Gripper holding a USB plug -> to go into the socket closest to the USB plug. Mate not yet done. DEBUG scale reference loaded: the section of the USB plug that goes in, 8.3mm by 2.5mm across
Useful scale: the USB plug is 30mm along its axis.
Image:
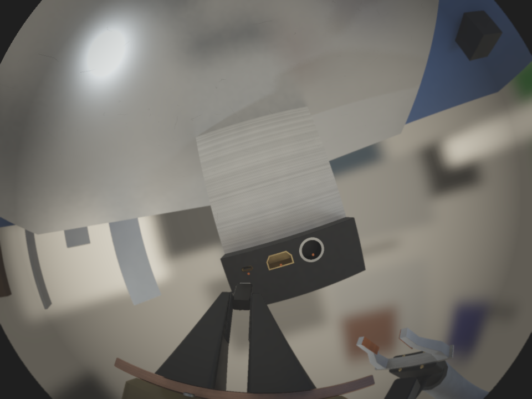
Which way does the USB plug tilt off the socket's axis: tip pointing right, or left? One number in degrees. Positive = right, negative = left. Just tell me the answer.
-3

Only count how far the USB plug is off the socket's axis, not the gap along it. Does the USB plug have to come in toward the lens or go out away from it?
in

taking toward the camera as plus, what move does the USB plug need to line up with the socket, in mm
+2.8 mm
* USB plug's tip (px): [245, 284]
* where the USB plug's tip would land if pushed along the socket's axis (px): [248, 272]
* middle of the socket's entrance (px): [247, 268]

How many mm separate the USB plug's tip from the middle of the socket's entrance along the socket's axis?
Can't tell exactly from this far: about 16 to 34 mm. A closer look would settle it.

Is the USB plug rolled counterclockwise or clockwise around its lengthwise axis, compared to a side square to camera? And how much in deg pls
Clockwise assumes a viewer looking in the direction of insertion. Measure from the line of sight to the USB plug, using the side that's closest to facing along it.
counterclockwise, 11 degrees
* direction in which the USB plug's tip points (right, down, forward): [-0.04, 0.05, 1.00]

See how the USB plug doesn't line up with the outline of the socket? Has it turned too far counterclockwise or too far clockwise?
clockwise

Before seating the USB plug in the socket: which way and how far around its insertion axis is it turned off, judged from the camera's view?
clockwise 16°

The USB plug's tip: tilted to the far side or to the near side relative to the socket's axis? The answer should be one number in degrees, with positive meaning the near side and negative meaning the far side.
2
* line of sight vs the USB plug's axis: 26 degrees
